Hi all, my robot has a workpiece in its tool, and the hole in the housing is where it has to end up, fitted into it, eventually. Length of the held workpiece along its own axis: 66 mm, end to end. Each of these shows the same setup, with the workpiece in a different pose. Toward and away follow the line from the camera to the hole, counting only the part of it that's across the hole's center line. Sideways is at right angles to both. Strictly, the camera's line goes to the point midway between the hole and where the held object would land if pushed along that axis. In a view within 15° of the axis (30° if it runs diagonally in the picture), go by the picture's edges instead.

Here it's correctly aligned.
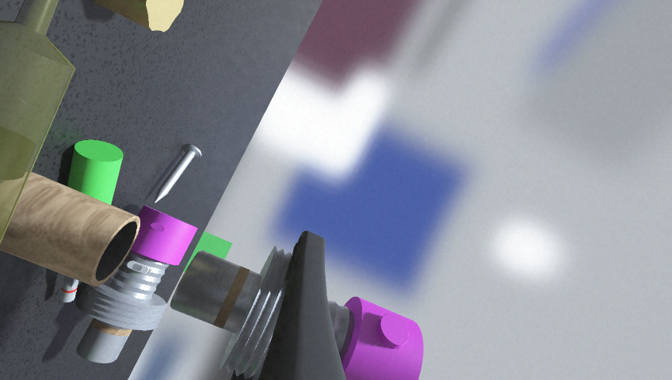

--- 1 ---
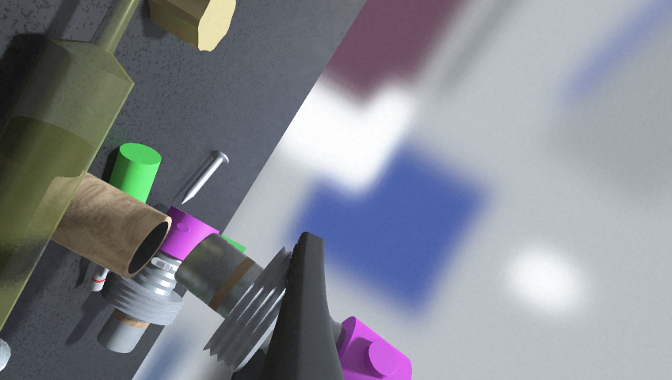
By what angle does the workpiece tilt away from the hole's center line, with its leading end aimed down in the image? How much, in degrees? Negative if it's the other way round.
-9
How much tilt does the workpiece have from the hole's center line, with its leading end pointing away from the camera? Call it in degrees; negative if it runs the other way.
3

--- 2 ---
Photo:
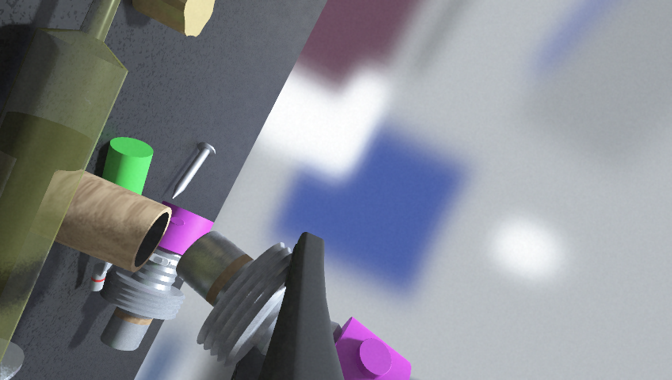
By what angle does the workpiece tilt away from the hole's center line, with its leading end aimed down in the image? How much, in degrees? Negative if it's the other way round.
-16
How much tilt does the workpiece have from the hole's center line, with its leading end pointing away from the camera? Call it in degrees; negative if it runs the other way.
14

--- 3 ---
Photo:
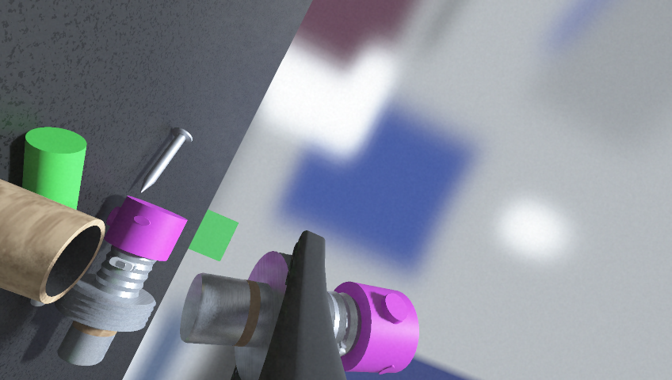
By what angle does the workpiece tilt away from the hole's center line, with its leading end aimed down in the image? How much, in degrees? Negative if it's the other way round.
13
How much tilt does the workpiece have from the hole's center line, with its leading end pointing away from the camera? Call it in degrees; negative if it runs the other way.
-17

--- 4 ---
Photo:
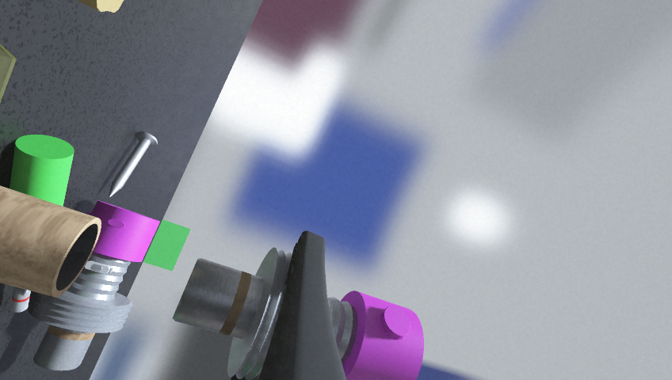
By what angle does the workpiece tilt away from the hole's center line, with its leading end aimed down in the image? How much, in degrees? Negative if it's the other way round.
0
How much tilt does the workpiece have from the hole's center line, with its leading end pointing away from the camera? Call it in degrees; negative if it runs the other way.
0

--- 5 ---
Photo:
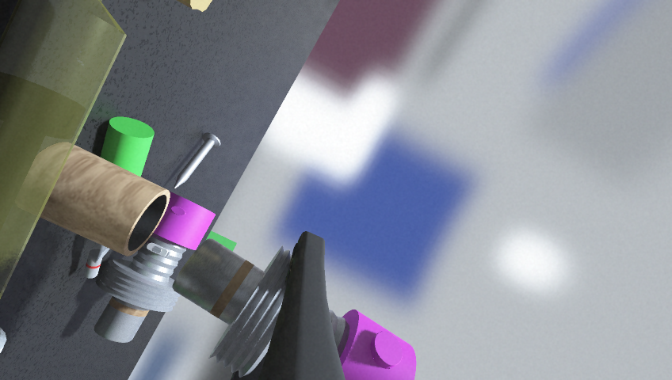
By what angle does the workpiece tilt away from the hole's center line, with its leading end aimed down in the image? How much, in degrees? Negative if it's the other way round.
-7
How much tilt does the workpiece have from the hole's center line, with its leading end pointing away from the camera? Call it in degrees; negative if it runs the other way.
1

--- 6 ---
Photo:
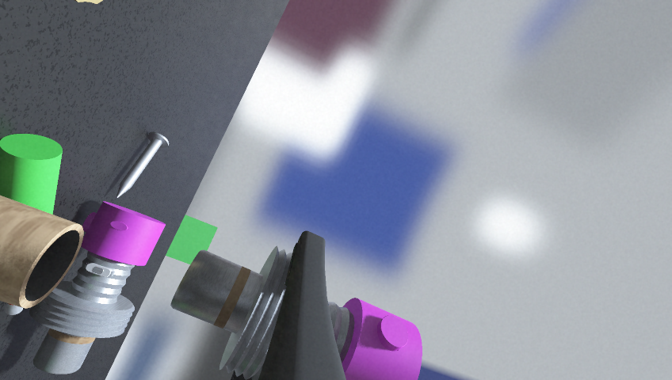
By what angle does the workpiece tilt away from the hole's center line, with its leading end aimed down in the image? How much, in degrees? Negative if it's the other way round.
-3
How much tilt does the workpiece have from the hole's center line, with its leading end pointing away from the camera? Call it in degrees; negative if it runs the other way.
1

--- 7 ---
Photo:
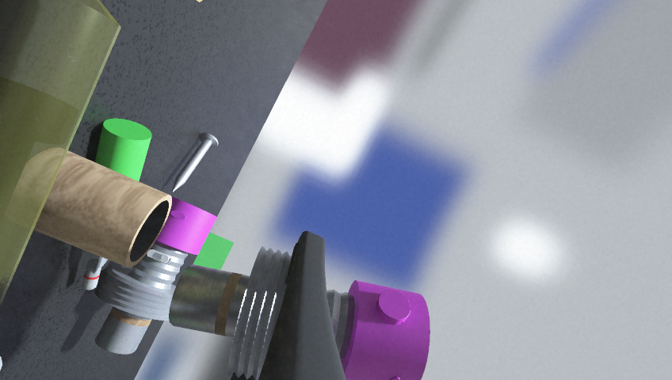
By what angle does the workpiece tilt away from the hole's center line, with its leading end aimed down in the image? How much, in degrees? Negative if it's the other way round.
10
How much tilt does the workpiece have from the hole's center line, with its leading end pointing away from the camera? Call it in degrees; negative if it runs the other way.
8
